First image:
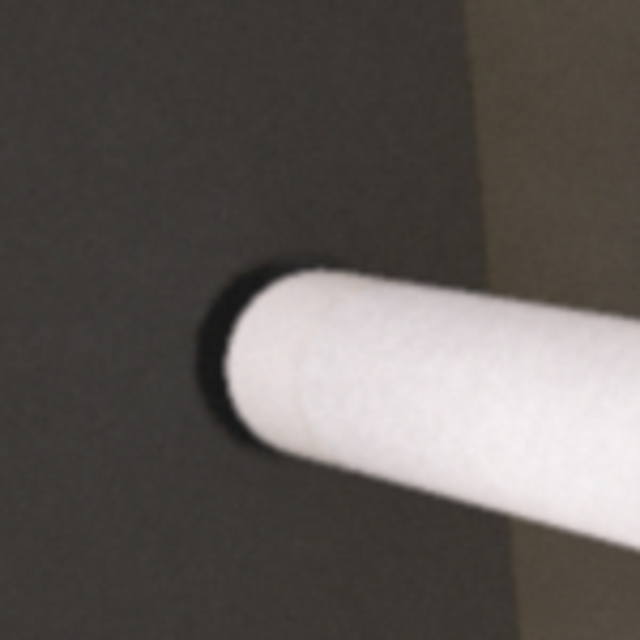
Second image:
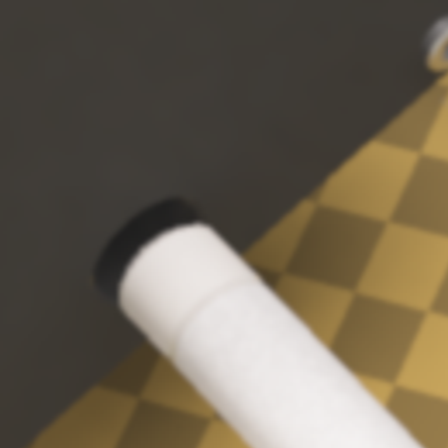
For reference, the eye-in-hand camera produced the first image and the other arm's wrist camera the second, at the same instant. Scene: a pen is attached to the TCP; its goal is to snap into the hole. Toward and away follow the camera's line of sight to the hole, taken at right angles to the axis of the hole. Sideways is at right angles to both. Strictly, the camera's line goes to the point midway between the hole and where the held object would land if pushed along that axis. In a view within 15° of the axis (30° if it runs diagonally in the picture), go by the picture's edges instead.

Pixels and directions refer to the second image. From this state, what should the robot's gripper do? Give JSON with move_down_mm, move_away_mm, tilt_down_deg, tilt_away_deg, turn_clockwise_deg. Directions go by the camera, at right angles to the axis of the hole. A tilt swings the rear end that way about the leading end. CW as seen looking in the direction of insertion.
{"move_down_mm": 0.0, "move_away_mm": 0.3, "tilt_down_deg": -2, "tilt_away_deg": -1, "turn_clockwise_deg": 0}
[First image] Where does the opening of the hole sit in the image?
(301, 358)
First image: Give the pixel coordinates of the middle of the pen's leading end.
(313, 362)
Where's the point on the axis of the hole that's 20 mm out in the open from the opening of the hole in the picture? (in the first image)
(485, 390)
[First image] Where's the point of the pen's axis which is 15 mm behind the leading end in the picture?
(457, 393)
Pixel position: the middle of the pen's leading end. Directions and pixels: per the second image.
(162, 263)
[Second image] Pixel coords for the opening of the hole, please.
(148, 251)
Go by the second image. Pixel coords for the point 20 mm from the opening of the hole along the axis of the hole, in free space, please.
(294, 394)
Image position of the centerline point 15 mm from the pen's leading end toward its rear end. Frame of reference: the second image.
(268, 376)
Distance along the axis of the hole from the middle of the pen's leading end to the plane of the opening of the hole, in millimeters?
2.0 mm
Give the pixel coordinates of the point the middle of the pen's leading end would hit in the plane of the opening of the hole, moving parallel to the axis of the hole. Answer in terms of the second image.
(147, 249)
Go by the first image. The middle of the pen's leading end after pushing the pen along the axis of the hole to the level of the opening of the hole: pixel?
(296, 359)
